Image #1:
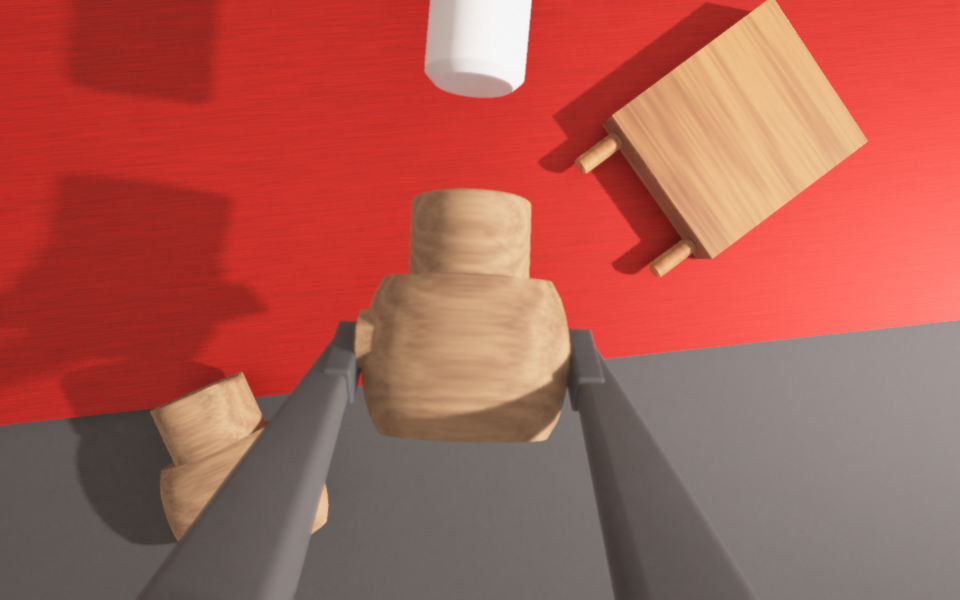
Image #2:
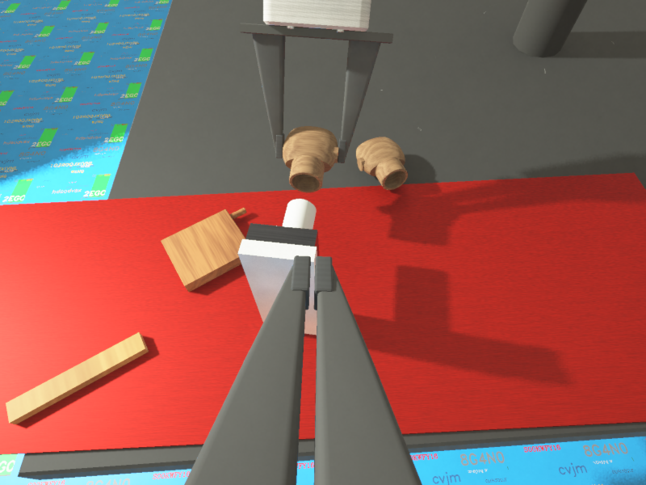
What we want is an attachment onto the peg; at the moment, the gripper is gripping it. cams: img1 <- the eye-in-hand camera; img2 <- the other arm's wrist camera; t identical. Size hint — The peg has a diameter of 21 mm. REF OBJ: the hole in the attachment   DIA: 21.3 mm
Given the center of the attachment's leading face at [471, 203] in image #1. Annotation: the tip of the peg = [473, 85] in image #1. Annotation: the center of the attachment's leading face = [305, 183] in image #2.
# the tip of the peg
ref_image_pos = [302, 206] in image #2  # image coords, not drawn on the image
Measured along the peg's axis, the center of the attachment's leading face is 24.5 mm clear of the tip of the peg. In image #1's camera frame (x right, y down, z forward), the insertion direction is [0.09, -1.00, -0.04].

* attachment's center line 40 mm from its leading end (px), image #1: [464, 390]
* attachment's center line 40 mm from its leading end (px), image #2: [311, 143]
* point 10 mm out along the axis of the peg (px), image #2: [304, 196]
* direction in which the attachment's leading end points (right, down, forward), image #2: [-0.10, 0.88, -0.47]
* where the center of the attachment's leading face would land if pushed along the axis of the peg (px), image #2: [299, 207]
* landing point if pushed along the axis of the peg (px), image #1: [481, 88]
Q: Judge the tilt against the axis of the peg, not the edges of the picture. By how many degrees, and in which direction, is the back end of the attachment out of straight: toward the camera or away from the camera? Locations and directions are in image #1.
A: 6.3°, toward the camera
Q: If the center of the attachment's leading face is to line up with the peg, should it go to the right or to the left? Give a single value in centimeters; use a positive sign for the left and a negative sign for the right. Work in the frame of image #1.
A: 0.2
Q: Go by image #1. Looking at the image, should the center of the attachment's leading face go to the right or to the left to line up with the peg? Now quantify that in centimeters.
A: left, 0.2 cm
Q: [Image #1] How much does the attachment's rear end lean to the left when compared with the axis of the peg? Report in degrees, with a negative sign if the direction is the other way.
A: -2.8
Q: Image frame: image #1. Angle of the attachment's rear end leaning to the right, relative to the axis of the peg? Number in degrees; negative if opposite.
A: 2.8
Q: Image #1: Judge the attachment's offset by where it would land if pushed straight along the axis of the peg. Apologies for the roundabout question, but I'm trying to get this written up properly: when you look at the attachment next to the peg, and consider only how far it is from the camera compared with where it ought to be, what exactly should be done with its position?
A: Move it closer to the camera
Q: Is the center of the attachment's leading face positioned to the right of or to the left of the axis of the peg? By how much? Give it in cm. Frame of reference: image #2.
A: left, 0.2 cm
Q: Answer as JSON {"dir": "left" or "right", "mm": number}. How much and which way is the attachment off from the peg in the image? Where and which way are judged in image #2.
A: {"dir": "left", "mm": 2}
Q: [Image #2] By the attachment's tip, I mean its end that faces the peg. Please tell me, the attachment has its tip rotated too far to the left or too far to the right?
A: Too far to the right.
